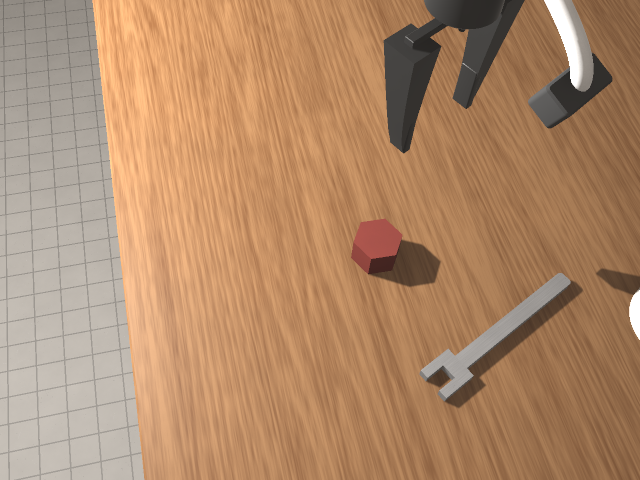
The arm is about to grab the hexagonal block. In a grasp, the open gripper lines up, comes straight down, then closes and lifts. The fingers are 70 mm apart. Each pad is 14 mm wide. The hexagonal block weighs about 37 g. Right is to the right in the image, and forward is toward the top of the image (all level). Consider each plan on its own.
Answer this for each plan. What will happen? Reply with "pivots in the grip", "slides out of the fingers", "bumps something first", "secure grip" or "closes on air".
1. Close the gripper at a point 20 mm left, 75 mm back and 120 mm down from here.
slides out of the fingers
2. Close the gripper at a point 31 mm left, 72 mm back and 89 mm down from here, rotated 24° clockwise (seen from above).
closes on air
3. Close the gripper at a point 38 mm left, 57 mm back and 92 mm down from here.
closes on air
